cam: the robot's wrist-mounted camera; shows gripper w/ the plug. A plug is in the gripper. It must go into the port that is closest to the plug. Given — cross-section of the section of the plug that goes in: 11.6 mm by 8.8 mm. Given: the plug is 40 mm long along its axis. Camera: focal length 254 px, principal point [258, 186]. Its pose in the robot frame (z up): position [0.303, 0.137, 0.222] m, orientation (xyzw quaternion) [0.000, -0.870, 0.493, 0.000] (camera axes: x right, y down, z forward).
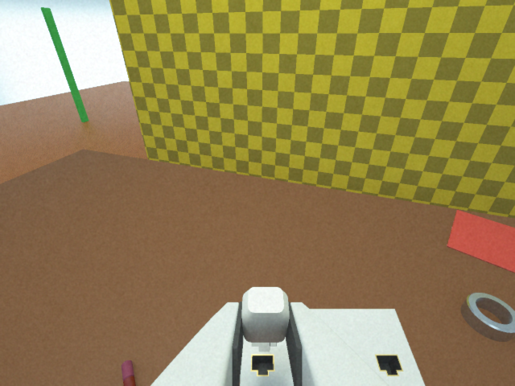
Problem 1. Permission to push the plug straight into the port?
Yes. It's lined up and straight, so guide it straight in.
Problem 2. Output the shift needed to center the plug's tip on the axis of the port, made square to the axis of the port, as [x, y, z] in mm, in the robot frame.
[0.1, -0.1, 0.0]
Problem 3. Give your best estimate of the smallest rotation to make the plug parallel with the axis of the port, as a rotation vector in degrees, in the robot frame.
[0, 0, 0]
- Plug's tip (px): [263, 338]
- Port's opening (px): [262, 362]
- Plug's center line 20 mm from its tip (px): [264, 321]
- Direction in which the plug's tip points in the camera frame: [0.00, 0.76, 0.65]
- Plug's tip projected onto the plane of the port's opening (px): [262, 362]
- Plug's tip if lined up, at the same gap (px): [263, 338]
